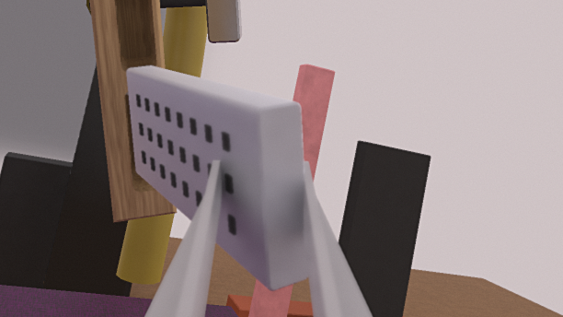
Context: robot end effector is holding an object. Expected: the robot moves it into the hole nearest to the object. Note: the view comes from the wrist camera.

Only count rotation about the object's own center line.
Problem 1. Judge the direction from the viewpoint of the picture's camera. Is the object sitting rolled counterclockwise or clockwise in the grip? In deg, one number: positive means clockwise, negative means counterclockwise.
-5
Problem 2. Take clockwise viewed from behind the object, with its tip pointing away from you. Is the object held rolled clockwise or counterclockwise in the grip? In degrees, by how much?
5° counterclockwise
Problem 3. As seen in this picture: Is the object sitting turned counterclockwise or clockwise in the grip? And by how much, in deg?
5° counterclockwise
